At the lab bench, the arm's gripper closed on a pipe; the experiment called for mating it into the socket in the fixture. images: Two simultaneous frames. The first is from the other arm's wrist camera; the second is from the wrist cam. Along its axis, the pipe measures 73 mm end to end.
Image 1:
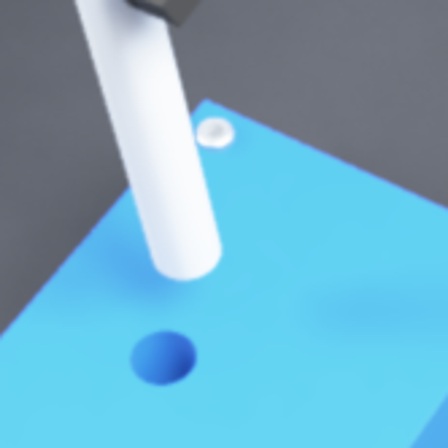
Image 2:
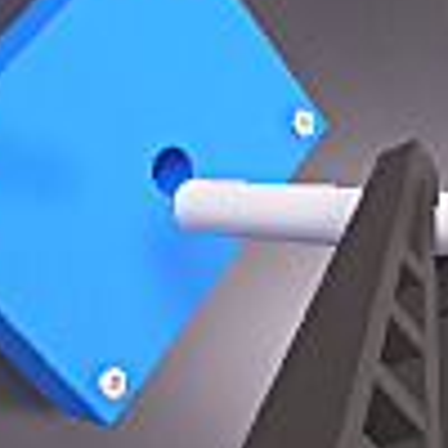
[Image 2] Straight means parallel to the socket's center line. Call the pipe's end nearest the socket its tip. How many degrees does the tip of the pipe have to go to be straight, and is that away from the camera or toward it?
3°, away from the camera
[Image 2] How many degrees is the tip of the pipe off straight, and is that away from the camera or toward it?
3°, toward the camera
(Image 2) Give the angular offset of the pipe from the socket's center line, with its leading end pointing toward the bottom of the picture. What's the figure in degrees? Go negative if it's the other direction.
-3
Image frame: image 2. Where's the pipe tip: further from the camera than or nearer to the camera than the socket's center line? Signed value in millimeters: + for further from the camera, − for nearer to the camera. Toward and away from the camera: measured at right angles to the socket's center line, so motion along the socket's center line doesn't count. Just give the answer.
-5.7
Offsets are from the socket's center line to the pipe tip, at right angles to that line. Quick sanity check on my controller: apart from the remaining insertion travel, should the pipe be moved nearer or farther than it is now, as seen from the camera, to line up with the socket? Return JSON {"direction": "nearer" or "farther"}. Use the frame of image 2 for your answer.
{"direction": "farther"}
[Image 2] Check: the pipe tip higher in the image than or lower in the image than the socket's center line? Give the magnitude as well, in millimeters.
5.8 mm lower
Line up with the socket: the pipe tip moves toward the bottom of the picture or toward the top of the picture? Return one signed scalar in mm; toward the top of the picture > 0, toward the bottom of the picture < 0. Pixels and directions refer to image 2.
+5.8
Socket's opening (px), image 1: [163, 357]
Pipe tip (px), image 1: [186, 252]
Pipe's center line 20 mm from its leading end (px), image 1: [155, 139]
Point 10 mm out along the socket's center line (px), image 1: [153, 310]
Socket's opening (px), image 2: [172, 171]
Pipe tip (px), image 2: [193, 205]
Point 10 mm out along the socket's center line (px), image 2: [209, 171]
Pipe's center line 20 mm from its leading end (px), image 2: [282, 212]
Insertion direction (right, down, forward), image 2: [-0.72, 0.13, 0.68]
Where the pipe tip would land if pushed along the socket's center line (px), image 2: [146, 204]
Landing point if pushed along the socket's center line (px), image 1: [198, 315]
